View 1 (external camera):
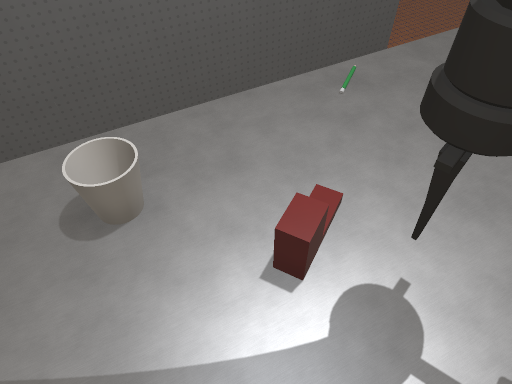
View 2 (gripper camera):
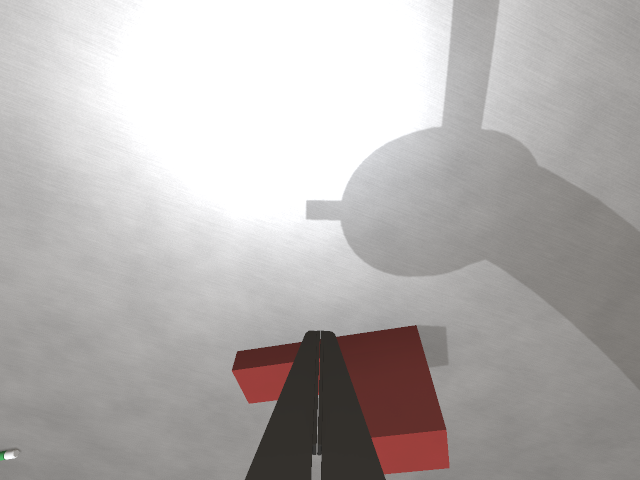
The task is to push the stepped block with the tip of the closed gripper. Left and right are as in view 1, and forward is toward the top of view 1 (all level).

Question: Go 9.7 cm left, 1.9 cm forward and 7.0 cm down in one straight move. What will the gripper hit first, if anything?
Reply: The stepped block
